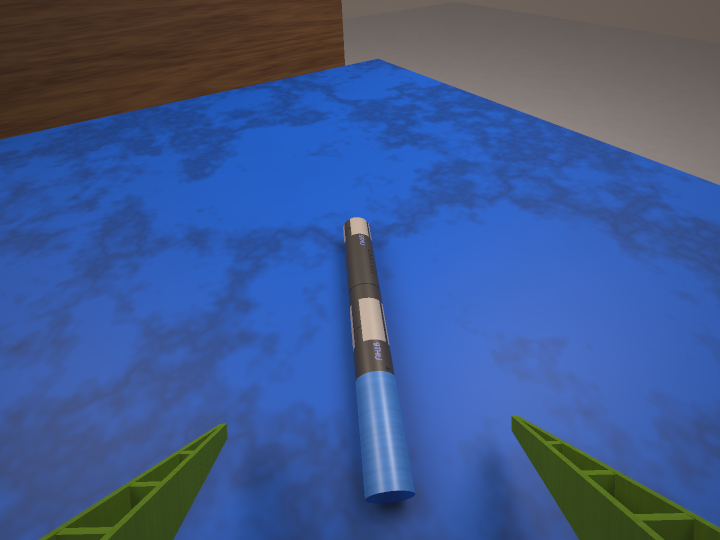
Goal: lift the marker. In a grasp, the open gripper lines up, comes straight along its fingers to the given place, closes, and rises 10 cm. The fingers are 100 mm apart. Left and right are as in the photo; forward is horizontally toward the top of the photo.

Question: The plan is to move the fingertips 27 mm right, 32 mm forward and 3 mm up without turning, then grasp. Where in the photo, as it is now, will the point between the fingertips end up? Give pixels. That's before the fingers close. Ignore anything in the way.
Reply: [432, 342]

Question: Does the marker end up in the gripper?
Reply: No.

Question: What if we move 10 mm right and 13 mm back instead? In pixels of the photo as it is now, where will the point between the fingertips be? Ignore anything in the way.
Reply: [400, 466]

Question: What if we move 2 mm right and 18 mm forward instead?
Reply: [373, 379]
